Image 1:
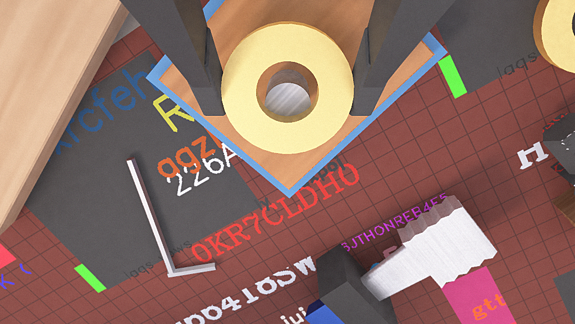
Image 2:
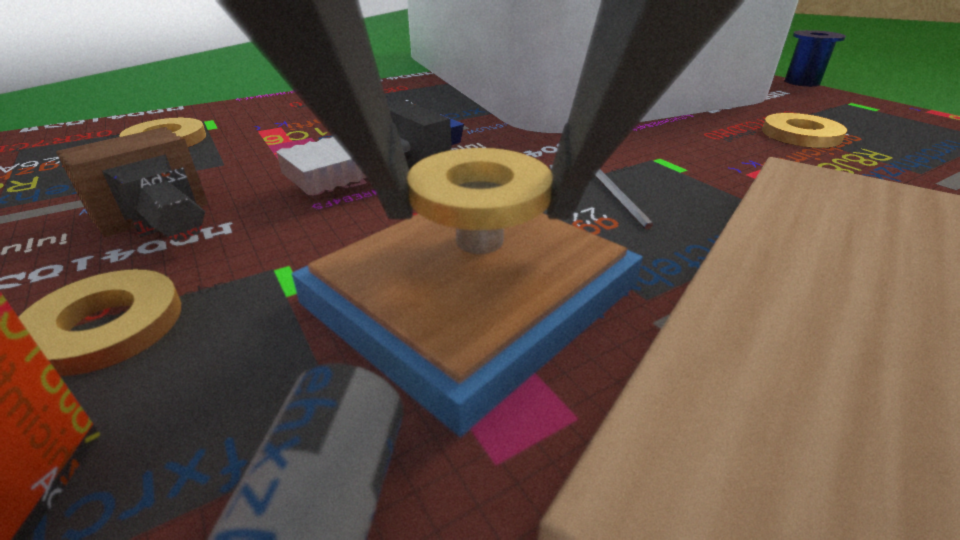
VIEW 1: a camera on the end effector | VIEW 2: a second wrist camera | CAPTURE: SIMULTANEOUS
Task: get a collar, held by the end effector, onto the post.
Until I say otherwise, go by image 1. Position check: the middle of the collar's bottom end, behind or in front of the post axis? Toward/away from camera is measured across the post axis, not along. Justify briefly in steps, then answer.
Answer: Image 1: leading end at (287, 87), post at (287, 105)
Image 2: leading end at (479, 195), post at (479, 186)
Let g be the gap along the axis, d the offset away from image 1's camera, and s the offset to the right in image 1
s ≈ -0.1 mm
In image 1 it looks -5.0 mm out along the axis: 0.3 g + 0.95 d = -5.0
In image 2 it looks -2.1 mm out along the axis: 0.9 g + 0.43 d = -2.1
Solving: g = 0.2 mm, d = -5.3 mm
Final answer: in front
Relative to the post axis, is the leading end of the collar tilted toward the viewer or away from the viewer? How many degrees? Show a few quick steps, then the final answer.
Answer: Leading end at (287, 87)
10 mm back along its center line: (287, 97)
If it were straight, that would be at (287, 97)
The difference has a component of 0.0 px away from the viewer
At about 3.81 px/mm, that's 0.0 / 3.81 = 0.0 mm
Its back end leans asin(0.0 / 10) = 0° that way
Final answer: 0°
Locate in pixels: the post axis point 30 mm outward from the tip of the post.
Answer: (287, 146)
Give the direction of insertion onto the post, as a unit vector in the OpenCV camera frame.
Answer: [0.00, -0.41, 0.91]
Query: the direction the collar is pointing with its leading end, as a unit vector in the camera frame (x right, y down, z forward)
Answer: [0.00, -0.41, 0.91]
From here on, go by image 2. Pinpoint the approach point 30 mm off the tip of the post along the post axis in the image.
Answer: (479, 64)
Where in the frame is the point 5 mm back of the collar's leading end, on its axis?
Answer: (479, 176)
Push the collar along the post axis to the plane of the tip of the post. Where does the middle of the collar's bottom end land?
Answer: (479, 196)
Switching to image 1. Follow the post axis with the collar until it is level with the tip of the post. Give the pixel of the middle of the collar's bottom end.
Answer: (287, 87)
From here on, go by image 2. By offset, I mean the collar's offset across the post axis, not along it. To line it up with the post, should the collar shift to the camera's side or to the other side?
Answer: the other side
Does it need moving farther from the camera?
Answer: Yes.
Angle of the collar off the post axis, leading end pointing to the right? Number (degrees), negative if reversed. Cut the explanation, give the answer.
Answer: 0
